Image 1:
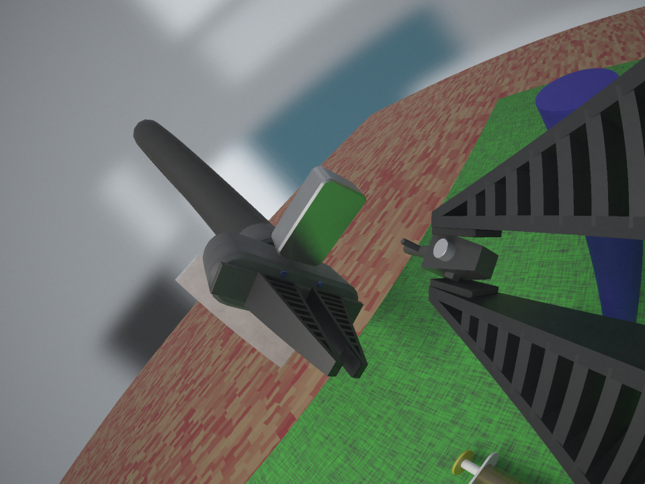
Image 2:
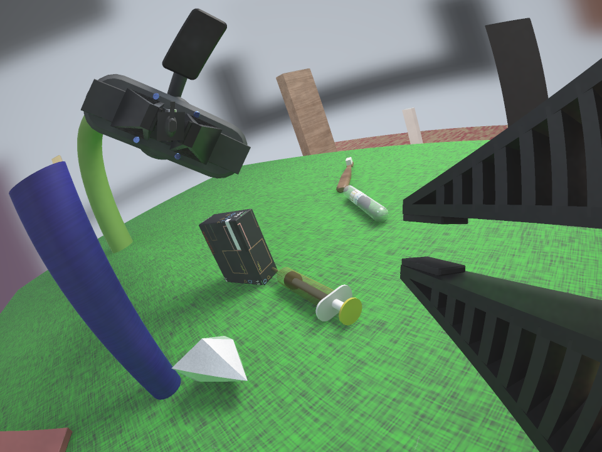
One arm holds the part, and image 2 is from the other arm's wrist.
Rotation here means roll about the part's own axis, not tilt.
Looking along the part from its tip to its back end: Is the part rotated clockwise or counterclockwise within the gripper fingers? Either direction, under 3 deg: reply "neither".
counterclockwise
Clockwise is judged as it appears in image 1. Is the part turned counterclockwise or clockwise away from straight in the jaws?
clockwise
